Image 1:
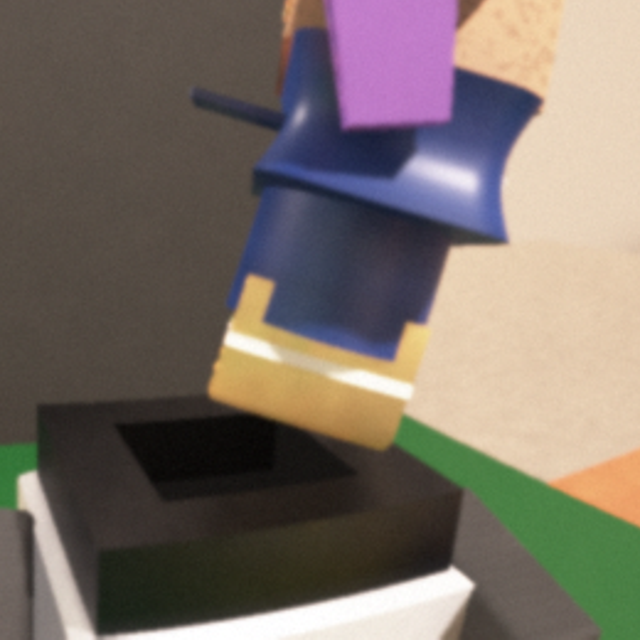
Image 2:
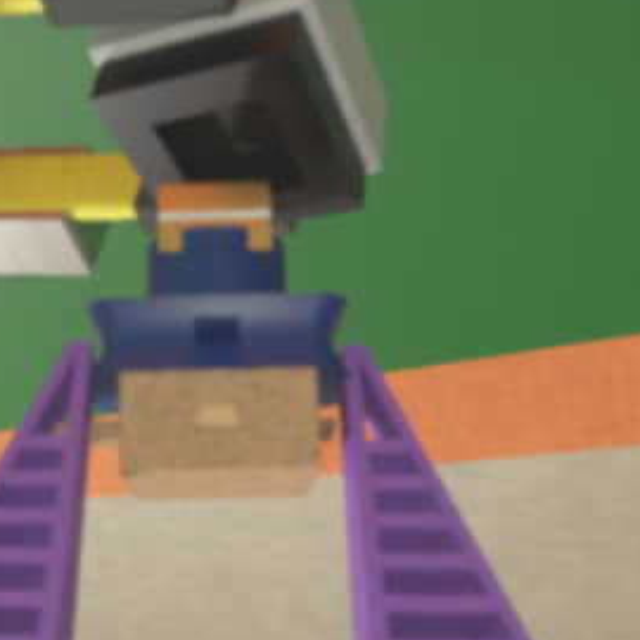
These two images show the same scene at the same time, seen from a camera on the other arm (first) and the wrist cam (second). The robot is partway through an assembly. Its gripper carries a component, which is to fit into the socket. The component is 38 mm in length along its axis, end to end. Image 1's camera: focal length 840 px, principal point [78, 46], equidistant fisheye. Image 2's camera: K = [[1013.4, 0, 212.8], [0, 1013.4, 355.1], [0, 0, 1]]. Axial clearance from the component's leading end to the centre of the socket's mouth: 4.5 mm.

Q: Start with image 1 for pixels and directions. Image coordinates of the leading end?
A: [292, 408]

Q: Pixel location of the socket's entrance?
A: [228, 450]

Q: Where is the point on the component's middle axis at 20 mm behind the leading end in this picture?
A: [371, 171]

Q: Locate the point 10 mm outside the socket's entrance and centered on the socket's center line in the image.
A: [235, 337]

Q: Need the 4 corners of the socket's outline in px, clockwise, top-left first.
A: [112, 424], [278, 408], [359, 474], [162, 502]

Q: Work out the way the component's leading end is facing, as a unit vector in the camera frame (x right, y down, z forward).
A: [-0.32, 0.93, -0.16]

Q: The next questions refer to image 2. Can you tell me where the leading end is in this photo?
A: [214, 206]

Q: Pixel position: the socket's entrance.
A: [230, 156]

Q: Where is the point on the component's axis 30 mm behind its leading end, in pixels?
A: [219, 424]

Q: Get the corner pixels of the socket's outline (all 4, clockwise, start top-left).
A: [149, 124], [264, 98], [307, 187], [200, 207]

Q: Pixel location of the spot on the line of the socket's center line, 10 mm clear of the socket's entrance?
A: [218, 213]

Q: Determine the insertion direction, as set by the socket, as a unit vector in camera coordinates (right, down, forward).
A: [0.16, -0.82, 0.55]

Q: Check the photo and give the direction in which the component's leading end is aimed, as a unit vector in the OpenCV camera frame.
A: [-0.02, -0.95, 0.31]

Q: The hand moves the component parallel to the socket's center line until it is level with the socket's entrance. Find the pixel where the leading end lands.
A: [219, 181]

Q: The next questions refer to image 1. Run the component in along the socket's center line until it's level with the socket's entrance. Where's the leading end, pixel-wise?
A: [288, 459]

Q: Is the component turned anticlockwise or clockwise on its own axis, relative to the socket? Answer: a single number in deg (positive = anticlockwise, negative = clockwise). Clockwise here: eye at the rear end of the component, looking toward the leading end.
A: -24

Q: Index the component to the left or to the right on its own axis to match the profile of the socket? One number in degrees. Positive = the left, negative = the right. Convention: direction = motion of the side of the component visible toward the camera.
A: -24

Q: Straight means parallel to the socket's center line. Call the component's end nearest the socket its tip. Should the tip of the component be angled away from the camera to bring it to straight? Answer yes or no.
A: yes

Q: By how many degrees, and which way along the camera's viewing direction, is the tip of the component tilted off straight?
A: 10° toward the camera

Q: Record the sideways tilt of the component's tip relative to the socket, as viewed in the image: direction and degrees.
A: Left, 16°

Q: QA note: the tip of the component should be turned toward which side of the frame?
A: Right

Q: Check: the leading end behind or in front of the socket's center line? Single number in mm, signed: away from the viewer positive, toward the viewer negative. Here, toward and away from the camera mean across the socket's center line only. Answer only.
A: -1.3

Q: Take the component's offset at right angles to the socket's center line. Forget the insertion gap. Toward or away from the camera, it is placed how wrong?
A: Too much toward the camera
